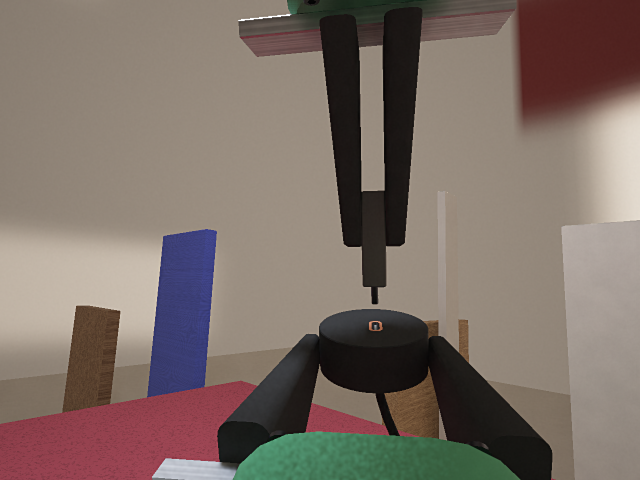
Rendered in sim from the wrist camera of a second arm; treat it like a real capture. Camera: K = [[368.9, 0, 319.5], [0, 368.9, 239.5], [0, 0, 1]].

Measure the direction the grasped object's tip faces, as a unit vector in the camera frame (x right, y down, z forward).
[0.03, 0.99, 0.12]

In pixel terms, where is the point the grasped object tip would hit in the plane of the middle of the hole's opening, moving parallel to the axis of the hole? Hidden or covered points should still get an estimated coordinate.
(375, 327)

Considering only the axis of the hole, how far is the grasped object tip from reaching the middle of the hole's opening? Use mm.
10 mm

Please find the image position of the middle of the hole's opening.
(375, 325)

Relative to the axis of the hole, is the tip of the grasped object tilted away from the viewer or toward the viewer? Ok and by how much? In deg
0°

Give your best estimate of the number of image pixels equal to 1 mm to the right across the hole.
2.7

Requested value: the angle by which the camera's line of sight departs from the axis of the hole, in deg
70

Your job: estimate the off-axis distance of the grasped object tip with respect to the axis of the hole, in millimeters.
2

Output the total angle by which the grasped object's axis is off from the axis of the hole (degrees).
0
